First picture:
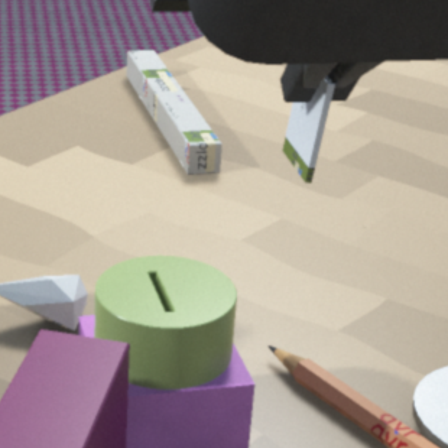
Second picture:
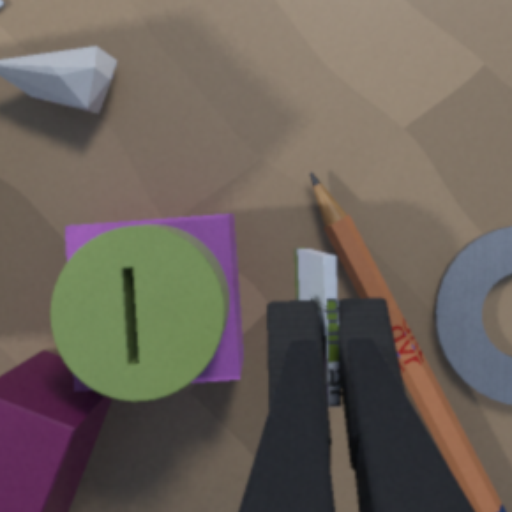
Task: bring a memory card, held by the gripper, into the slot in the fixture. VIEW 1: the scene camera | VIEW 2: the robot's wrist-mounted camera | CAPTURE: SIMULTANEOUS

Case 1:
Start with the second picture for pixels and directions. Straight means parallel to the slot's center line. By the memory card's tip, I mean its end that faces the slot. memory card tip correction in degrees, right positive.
7
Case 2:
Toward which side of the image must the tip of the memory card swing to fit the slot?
Right
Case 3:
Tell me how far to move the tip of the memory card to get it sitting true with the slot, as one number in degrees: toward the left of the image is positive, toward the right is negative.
-7°
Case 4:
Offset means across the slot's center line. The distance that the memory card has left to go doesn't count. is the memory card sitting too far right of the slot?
yes
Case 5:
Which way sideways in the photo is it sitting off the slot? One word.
right
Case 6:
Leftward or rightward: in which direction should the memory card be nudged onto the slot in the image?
Leftward
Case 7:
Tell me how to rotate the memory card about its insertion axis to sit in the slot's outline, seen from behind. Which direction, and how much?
Counterclockwise, 2 degrees
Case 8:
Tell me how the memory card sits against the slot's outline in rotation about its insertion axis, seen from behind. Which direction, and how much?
Clockwise, 2 degrees
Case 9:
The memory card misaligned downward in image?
No
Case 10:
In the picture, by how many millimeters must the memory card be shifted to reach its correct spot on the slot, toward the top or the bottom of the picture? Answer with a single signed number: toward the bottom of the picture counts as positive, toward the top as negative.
+7 mm
